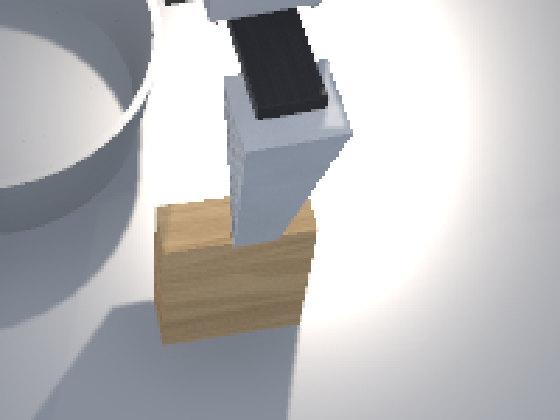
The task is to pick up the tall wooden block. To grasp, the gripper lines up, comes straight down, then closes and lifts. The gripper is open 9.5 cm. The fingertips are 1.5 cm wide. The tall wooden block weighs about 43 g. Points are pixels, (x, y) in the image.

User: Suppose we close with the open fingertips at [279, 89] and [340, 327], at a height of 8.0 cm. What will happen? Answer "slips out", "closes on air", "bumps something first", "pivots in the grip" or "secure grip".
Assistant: closes on air
